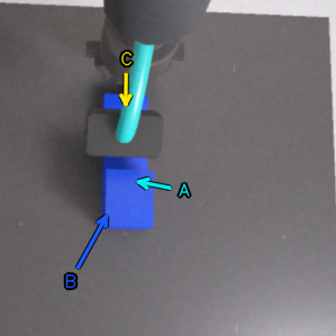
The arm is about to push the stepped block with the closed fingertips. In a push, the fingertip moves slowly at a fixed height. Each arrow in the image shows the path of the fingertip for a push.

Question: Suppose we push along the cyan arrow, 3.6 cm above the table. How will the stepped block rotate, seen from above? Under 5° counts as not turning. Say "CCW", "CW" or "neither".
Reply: neither
